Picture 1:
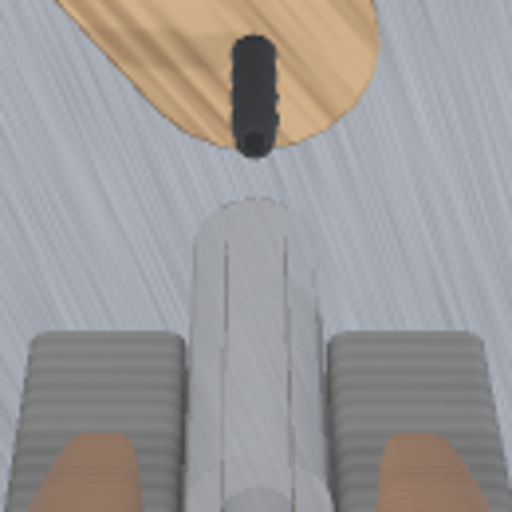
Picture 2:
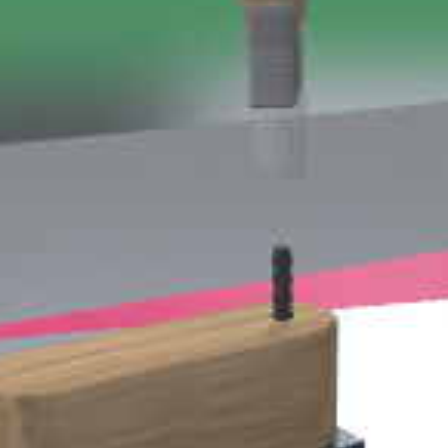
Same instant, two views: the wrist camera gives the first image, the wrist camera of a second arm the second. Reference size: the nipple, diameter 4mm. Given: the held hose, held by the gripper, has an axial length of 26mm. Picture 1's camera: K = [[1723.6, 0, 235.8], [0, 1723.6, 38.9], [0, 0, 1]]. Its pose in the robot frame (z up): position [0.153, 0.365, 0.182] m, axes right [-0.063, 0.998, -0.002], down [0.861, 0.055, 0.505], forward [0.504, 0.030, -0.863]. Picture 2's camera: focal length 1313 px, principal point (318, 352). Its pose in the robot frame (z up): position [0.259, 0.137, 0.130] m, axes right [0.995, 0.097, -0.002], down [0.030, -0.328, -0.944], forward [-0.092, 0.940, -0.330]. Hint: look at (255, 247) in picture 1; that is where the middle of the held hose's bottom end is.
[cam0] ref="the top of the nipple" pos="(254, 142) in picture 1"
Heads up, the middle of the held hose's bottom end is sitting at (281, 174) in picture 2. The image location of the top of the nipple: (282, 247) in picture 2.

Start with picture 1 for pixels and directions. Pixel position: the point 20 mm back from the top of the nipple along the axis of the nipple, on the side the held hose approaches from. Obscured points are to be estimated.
(257, 303)

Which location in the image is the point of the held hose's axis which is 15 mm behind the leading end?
(257, 386)

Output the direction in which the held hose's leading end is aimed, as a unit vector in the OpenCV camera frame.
[0.00, -0.50, 0.87]

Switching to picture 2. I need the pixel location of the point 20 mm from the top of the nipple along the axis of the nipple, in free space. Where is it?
(280, 140)

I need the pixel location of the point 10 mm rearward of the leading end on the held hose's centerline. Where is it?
(280, 119)

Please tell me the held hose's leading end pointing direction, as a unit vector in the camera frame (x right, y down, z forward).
[0.01, 0.94, 0.33]

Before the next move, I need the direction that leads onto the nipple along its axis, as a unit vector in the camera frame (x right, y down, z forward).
[0.00, 0.94, 0.33]

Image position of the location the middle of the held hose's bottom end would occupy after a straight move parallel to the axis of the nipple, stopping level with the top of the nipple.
(282, 247)

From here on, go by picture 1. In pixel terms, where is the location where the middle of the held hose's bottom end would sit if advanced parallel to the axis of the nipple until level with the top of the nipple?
(254, 142)

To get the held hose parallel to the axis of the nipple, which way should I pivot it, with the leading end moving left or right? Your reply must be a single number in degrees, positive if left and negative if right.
0

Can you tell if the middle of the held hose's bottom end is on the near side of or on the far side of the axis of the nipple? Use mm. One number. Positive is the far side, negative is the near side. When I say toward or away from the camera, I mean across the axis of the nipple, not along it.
0

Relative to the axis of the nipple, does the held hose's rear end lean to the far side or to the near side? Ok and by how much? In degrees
0°
